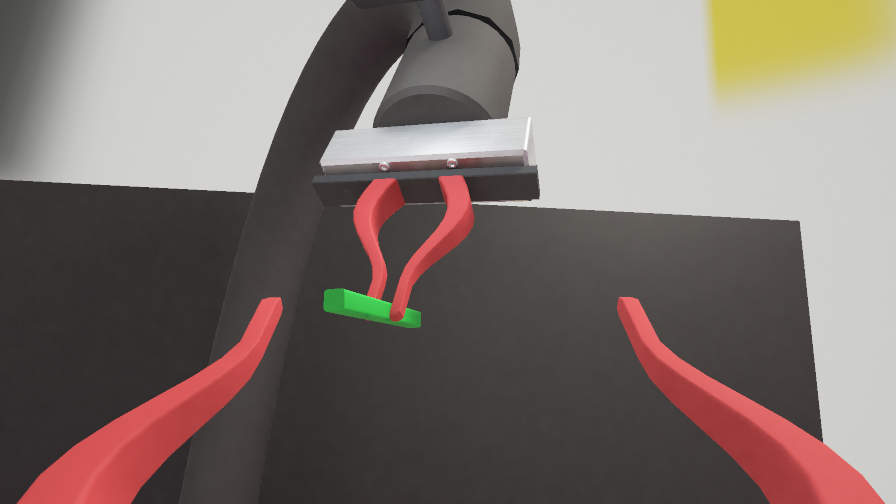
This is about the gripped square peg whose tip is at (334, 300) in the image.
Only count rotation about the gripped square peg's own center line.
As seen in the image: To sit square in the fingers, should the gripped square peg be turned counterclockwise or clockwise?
clockwise
